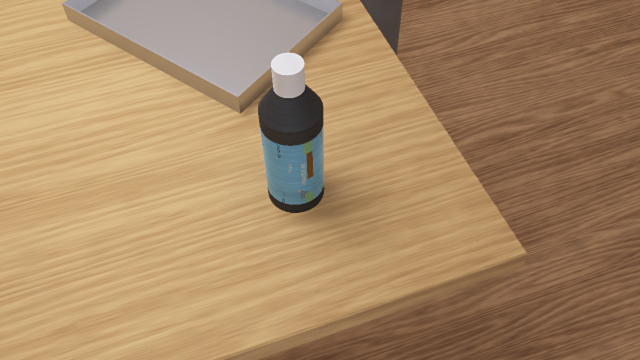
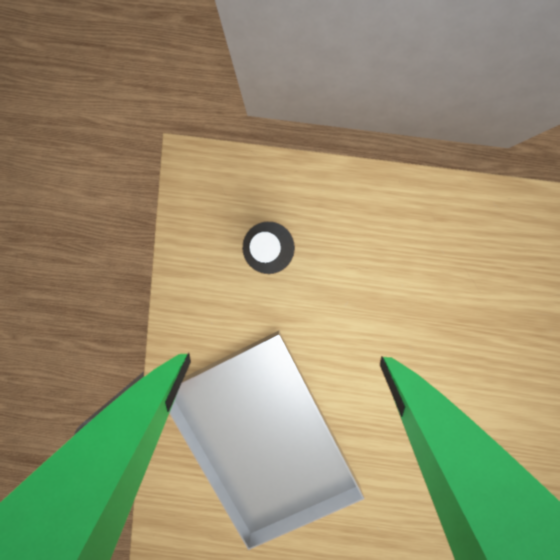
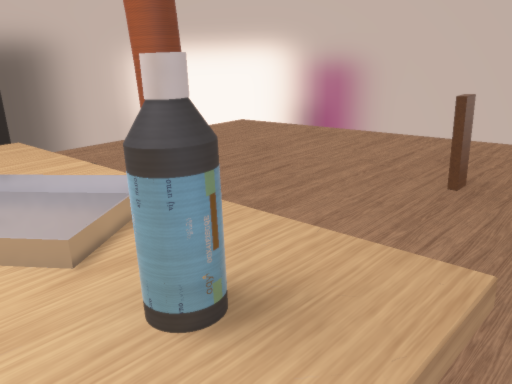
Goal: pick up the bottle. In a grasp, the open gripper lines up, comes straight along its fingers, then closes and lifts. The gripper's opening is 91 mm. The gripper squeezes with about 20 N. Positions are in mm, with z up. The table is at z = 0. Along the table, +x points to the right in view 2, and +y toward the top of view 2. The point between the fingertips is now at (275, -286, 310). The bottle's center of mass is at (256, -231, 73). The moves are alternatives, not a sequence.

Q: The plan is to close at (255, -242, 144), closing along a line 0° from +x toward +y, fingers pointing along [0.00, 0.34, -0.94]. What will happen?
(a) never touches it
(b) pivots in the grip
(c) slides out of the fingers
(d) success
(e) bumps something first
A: c

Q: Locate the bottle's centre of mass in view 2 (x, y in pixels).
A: (270, 248)

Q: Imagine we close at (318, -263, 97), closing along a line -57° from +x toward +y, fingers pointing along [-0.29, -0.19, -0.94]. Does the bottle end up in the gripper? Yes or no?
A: No

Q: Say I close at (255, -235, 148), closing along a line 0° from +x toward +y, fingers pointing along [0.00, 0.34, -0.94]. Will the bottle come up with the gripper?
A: Yes.

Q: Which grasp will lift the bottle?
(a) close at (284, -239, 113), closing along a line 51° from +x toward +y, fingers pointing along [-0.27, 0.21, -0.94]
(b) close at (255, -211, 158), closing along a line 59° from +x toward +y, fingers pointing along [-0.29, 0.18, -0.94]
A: (b)

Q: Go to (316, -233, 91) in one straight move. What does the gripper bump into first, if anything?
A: The bottle
